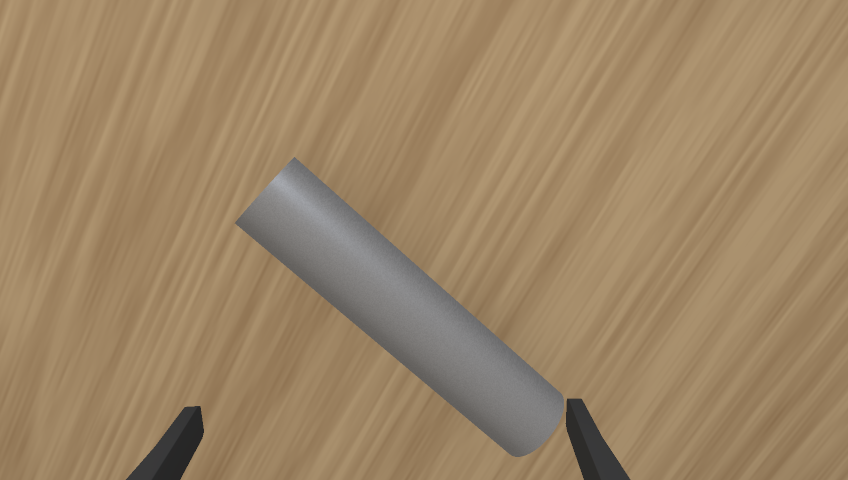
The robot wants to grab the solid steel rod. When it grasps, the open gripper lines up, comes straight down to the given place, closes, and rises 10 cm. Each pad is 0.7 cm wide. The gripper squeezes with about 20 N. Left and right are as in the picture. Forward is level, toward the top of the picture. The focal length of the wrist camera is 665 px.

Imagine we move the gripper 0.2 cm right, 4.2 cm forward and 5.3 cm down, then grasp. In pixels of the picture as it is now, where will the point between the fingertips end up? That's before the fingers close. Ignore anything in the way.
(401, 157)

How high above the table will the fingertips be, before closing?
1.3 cm

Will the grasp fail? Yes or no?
Yes
